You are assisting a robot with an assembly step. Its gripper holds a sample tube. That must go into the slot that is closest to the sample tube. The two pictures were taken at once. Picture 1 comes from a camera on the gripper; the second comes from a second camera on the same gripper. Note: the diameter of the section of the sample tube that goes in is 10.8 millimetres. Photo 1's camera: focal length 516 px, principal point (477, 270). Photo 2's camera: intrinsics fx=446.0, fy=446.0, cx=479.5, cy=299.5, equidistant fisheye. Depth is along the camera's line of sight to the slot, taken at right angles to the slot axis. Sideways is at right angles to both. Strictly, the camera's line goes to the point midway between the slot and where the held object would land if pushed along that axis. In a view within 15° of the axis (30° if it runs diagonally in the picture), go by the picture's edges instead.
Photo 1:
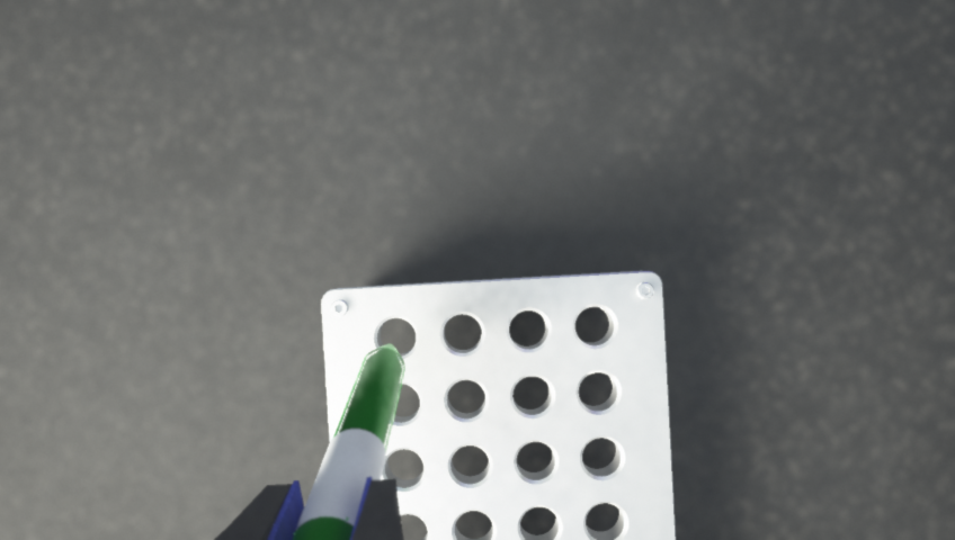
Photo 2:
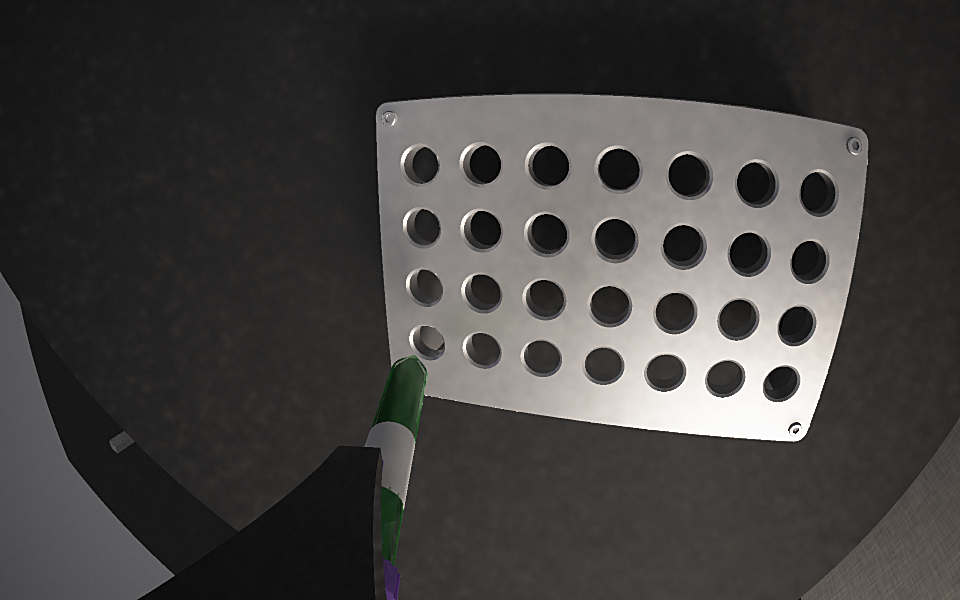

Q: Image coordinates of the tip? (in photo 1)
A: (389, 348)

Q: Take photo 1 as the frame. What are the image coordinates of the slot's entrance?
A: (396, 337)

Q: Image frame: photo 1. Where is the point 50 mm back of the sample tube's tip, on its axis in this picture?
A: (346, 488)

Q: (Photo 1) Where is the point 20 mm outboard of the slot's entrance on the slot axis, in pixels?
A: (383, 349)

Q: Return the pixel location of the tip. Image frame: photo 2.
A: (413, 358)

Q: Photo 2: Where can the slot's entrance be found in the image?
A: (427, 342)

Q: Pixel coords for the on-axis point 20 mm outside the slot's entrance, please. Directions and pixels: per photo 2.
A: (398, 369)

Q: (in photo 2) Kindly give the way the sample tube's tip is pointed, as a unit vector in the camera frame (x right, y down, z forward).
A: [-0.01, -0.34, 0.94]

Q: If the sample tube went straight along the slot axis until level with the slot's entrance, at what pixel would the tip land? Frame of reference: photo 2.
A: (429, 342)

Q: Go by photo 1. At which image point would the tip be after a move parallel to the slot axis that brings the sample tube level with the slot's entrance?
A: (396, 341)

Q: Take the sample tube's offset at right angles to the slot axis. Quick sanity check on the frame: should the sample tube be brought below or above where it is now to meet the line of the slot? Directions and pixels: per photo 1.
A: Above

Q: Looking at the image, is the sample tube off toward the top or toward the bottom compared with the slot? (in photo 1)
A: It's off toward the bottom of the image.

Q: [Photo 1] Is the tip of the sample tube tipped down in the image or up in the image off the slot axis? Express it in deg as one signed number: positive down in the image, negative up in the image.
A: -19.1

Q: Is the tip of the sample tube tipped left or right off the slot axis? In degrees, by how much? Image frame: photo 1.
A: left, 0.5 degrees

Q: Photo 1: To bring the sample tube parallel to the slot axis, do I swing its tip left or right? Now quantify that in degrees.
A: right, 0.5 degrees
